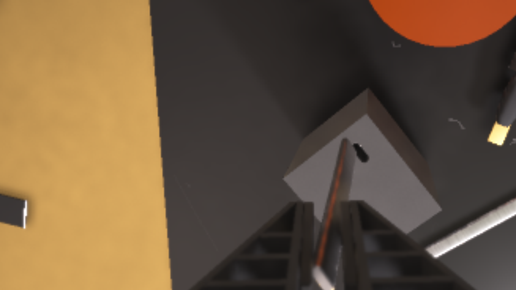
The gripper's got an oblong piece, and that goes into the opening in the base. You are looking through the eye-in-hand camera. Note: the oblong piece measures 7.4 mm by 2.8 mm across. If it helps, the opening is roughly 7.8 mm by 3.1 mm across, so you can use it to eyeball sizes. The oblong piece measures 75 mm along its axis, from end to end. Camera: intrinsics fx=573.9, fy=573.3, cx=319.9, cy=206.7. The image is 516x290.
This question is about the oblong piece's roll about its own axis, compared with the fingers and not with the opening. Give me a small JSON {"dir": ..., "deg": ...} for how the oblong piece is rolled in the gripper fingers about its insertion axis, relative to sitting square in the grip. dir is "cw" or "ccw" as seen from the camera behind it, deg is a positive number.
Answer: {"dir": "ccw", "deg": 30.9}
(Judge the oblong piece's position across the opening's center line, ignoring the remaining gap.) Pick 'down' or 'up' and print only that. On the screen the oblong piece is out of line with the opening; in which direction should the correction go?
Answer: down
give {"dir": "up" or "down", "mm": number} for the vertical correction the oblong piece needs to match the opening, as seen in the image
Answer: {"dir": "down", "mm": 5}
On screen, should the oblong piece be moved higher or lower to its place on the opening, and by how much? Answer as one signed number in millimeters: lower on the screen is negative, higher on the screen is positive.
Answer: -5 mm
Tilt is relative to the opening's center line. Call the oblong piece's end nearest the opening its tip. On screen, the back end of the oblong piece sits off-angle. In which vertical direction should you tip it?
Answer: Up
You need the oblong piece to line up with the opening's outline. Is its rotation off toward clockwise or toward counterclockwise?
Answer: It's off toward clockwise.
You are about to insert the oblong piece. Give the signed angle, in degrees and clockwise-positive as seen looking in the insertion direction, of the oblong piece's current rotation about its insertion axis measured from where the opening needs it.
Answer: +8.0°
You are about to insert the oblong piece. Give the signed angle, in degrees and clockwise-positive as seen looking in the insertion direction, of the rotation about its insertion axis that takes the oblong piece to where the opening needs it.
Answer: -8.0°
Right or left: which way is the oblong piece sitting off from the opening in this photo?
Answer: left
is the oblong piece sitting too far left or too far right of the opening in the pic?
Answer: too far left
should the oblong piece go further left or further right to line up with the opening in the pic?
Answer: further right
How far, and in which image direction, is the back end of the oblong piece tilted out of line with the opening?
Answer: 1.8° to the left
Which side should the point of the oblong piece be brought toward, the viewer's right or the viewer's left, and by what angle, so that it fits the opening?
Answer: The viewer's left, 1.8°
